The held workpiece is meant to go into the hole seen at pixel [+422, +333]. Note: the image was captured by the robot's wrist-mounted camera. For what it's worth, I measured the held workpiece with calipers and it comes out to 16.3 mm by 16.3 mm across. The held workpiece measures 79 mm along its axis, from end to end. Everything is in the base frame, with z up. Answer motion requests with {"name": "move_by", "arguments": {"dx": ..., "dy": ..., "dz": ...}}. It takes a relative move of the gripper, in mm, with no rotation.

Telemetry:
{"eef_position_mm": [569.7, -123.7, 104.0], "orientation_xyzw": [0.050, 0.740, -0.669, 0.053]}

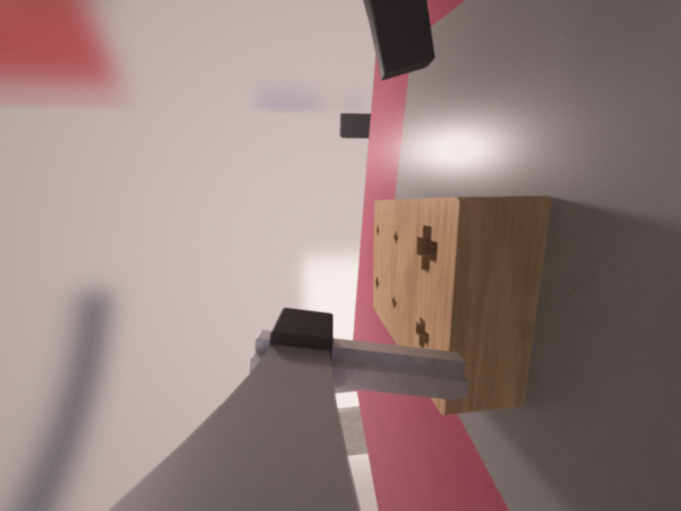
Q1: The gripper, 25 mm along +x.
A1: {"name": "move_by", "arguments": {"dx": 25.0, "dy": 0.0, "dz": 0.0}}
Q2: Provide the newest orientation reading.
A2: [0.050, 0.740, -0.669, 0.053]
